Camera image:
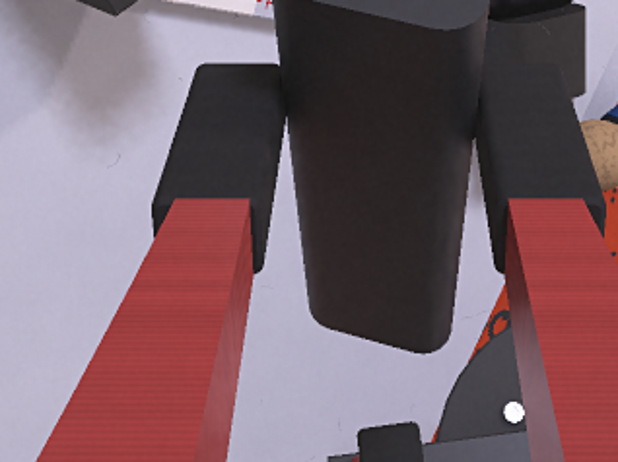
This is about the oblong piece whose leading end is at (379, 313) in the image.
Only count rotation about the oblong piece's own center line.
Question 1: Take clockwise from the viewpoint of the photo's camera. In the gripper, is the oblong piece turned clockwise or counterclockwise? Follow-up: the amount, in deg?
17° clockwise

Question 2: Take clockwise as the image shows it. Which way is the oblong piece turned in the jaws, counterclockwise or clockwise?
clockwise

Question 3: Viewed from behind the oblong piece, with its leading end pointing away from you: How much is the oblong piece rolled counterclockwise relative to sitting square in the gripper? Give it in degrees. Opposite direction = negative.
-17

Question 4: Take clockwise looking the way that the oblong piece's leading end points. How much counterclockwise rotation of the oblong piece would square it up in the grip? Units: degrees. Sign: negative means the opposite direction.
17

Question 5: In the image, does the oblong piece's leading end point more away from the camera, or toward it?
away
